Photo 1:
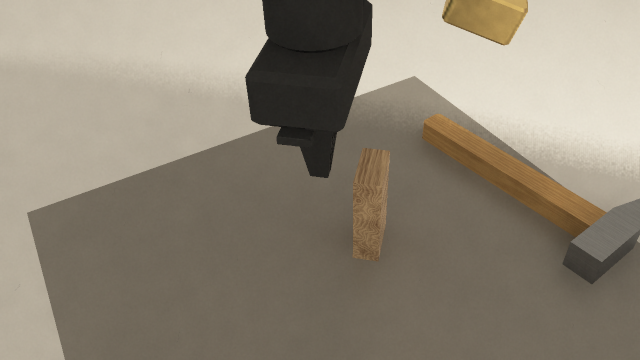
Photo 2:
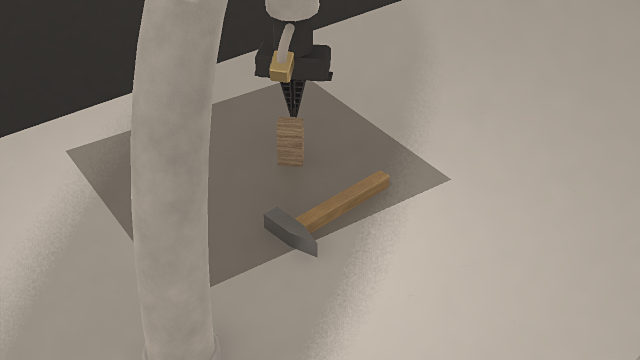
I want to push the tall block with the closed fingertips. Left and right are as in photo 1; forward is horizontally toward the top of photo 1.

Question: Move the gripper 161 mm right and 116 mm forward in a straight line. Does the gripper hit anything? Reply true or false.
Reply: true
